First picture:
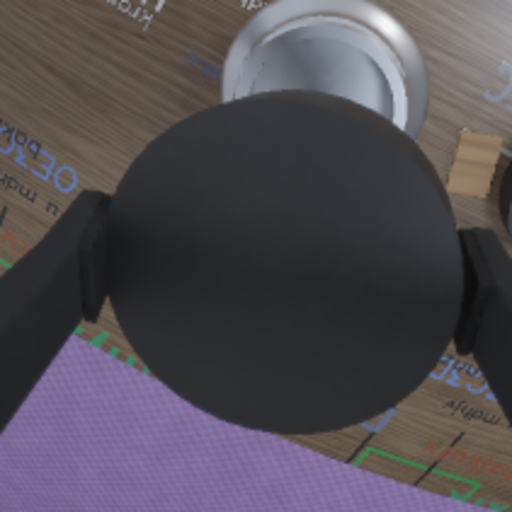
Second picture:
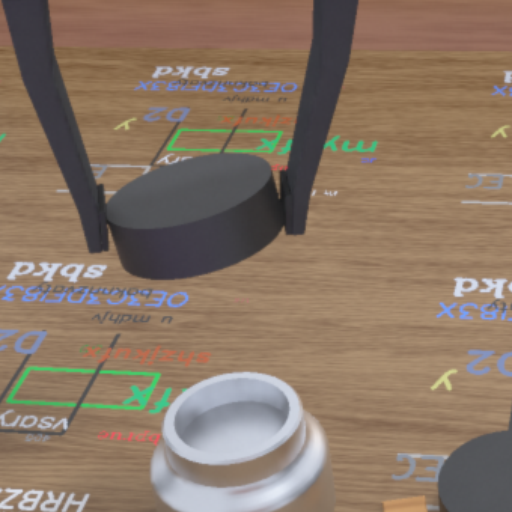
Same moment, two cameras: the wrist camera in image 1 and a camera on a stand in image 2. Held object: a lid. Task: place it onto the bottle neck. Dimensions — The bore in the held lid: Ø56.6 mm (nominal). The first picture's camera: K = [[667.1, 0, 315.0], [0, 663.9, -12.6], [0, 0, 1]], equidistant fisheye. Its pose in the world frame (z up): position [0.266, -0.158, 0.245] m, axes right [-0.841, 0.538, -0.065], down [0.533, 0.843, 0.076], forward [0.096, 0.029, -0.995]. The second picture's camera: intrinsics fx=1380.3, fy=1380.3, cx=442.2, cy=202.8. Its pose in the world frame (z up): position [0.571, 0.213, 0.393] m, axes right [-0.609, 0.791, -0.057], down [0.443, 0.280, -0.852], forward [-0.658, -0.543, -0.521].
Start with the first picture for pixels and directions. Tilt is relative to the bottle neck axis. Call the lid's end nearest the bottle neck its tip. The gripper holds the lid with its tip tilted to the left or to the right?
The tip is tilted to the right.
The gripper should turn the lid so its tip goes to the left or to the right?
So the tip goes to the left.
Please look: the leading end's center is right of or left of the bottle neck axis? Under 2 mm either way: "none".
none
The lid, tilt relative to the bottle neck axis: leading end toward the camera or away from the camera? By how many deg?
Away, 7 degrees
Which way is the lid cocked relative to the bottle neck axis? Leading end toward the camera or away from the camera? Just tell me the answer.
Away
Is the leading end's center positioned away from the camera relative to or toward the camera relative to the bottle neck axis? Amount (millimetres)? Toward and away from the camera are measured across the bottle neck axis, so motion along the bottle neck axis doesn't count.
Away, 4.2 mm
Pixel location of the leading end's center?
[295, 245]
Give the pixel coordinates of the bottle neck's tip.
[320, 109]
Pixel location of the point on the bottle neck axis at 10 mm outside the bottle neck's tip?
[318, 118]
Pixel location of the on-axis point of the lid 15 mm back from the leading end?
[279, 272]
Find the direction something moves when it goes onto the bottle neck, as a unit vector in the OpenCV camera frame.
[0.07, -0.08, 0.99]
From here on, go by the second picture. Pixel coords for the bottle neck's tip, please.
[232, 414]
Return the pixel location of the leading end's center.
[203, 238]
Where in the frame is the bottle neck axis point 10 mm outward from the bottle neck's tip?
[228, 394]
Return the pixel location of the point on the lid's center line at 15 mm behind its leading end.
[191, 201]
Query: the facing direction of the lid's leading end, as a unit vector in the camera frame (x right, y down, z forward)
[0.19, 0.89, 0.41]
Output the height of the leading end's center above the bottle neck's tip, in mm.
83.9 mm
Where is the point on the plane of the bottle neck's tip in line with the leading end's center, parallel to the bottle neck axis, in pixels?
[235, 421]
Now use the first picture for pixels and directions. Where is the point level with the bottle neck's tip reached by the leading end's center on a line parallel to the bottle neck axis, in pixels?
[321, 123]
